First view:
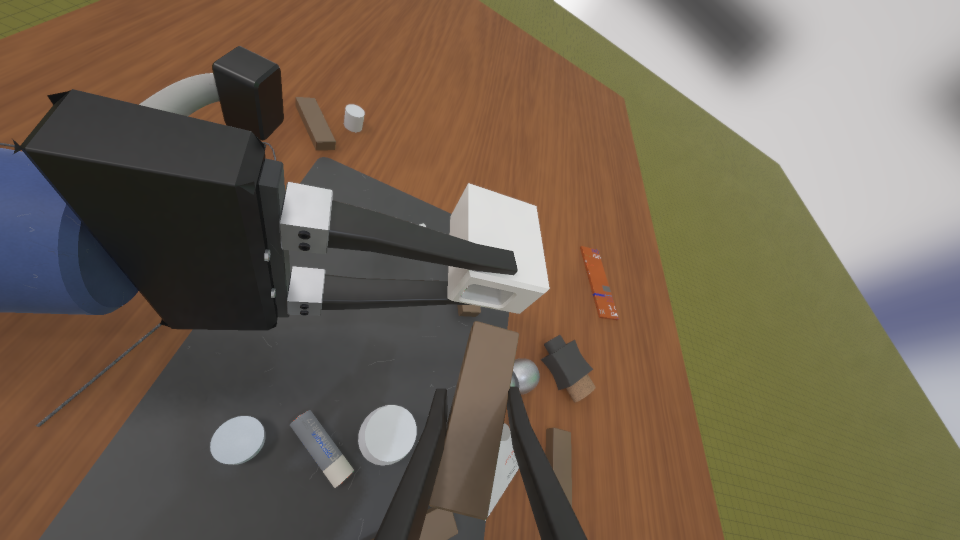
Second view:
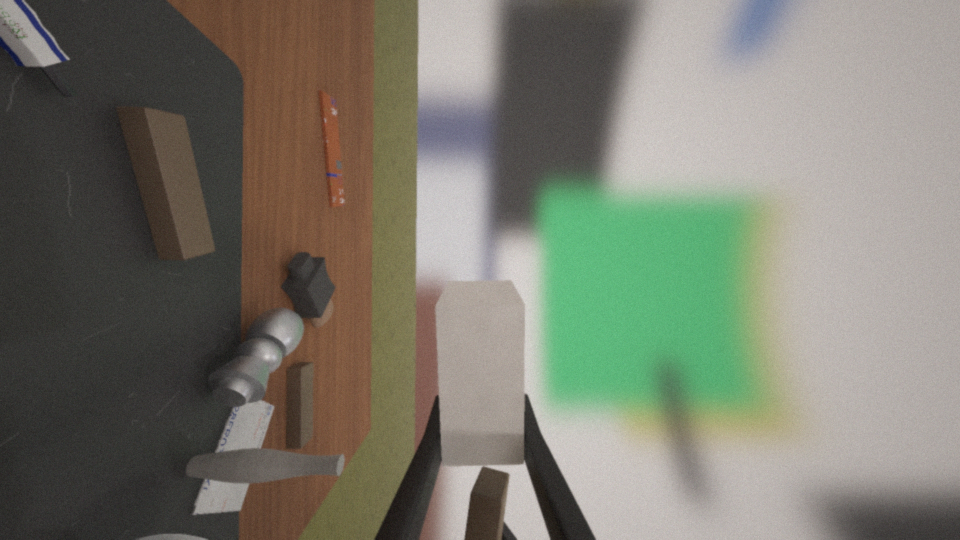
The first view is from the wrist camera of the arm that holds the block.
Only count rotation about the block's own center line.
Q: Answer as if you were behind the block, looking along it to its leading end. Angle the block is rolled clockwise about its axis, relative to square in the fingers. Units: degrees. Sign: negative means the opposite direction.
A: 10
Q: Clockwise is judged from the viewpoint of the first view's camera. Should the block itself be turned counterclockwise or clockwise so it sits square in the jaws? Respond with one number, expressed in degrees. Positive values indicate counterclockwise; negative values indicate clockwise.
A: 10
